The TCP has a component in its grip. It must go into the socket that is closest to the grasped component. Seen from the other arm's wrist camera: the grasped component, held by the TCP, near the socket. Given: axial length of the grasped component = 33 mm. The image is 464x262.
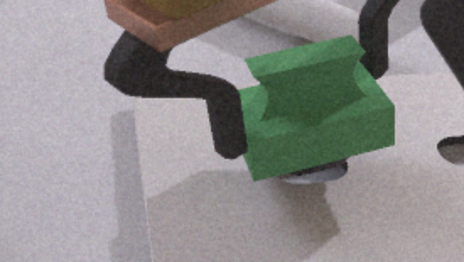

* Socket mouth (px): (308, 165)
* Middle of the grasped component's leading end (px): (312, 155)
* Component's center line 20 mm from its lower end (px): (307, 96)
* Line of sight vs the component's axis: 52°
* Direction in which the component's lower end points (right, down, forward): [0.13, 0.79, 0.60]
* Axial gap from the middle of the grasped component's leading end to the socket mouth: 5 mm
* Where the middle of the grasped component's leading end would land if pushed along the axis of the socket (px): (310, 169)
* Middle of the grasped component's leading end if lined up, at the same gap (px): (310, 150)

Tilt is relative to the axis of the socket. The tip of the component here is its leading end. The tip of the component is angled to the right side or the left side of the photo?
It is angled to the right side.

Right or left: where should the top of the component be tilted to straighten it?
right

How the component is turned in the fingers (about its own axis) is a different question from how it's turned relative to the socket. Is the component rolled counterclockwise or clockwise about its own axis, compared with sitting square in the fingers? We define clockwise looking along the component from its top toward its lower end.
Clockwise

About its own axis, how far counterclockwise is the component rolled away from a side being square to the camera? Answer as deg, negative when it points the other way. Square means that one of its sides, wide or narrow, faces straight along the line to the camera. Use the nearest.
16

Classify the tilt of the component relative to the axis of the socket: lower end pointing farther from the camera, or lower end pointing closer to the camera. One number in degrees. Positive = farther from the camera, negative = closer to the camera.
3

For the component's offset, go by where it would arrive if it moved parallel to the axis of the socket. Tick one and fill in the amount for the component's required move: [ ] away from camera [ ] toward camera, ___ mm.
Away from camera, 2 mm

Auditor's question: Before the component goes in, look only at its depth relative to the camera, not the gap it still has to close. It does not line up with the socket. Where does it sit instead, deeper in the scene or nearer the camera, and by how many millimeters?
Nearer the camera, 2 mm
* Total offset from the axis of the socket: 2 mm
